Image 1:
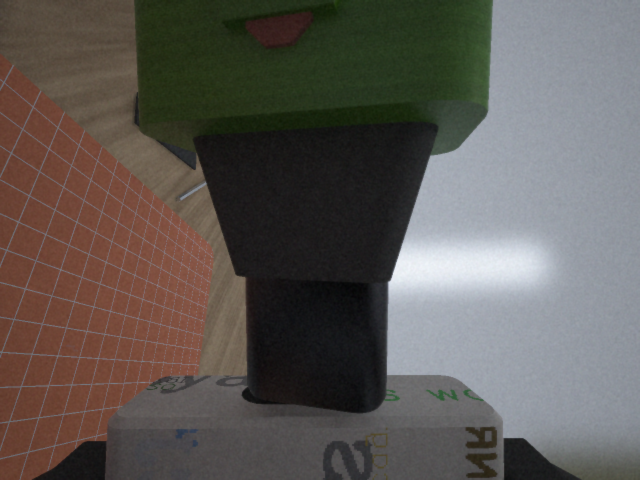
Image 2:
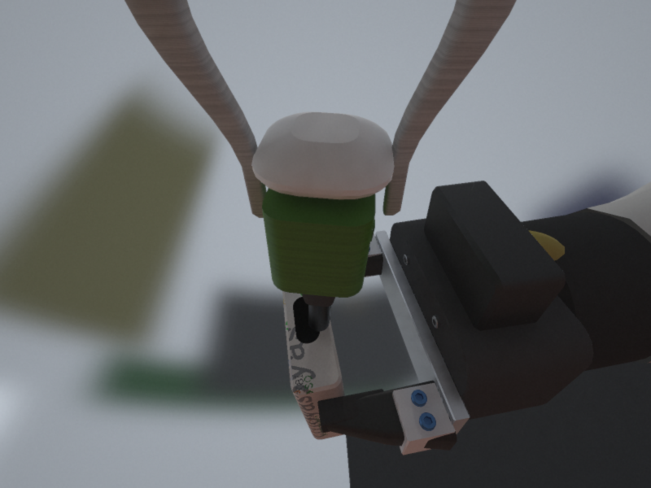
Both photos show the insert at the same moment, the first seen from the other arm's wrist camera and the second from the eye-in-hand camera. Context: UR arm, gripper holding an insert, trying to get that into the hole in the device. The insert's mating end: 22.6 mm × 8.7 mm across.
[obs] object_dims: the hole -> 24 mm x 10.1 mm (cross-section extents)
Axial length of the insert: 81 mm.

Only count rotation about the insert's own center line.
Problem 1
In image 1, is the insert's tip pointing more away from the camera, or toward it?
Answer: away

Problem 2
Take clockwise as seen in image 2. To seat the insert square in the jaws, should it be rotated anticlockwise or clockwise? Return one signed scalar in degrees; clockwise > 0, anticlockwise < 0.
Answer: -6.3
